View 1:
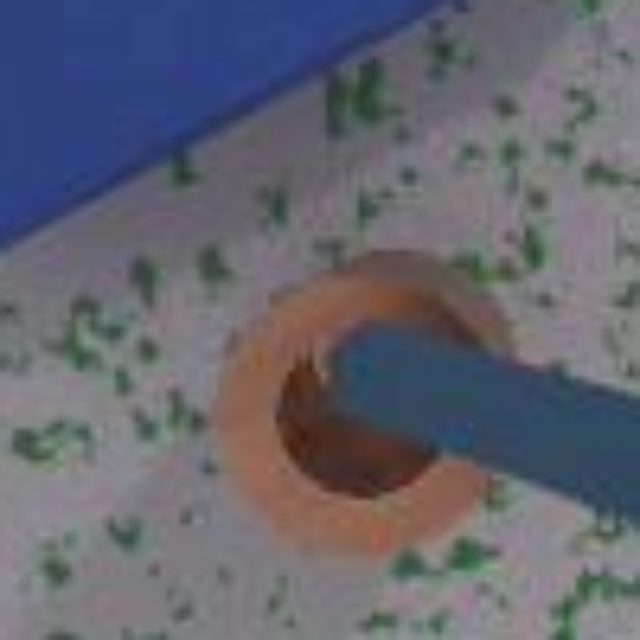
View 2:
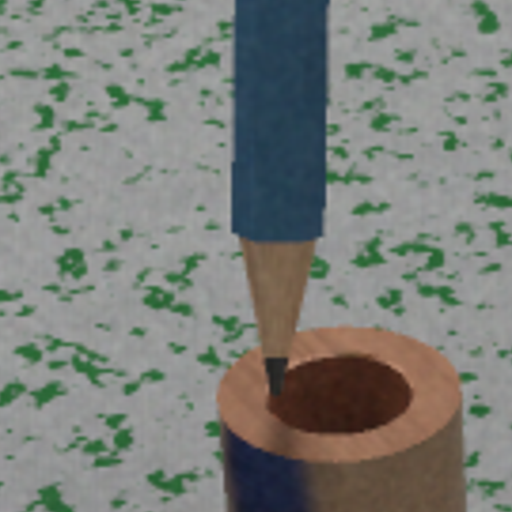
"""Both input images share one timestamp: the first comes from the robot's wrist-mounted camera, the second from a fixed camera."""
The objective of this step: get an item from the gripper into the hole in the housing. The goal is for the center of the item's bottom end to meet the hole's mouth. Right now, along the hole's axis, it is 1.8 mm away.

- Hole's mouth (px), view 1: (362, 417)
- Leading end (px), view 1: (315, 352)
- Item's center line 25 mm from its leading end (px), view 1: (410, 384)
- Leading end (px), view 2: (275, 395)
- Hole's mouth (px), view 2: (339, 392)
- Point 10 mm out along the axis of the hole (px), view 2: (334, 308)
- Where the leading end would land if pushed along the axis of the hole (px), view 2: (276, 410)
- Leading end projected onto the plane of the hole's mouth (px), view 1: (317, 350)
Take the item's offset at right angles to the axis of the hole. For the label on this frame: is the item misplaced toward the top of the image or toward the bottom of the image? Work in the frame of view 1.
Top
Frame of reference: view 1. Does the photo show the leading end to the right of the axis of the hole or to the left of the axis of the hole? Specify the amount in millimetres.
3.4 mm left
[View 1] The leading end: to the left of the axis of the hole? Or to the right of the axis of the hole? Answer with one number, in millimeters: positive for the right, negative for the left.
-3.4
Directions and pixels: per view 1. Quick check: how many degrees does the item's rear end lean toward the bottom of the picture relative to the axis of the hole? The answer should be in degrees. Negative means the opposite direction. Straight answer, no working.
1
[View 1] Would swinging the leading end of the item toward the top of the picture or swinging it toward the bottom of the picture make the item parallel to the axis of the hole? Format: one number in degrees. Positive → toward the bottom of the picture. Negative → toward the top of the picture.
1
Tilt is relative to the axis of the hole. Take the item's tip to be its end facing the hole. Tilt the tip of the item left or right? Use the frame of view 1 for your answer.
Right
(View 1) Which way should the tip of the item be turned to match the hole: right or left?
Right
